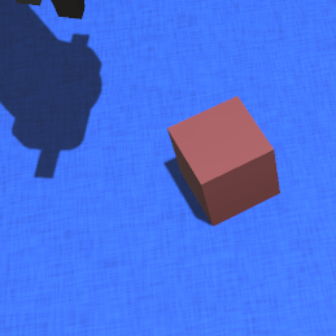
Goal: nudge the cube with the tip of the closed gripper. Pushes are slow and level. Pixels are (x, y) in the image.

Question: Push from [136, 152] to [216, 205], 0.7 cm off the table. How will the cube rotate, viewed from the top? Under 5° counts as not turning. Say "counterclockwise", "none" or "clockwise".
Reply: counterclockwise
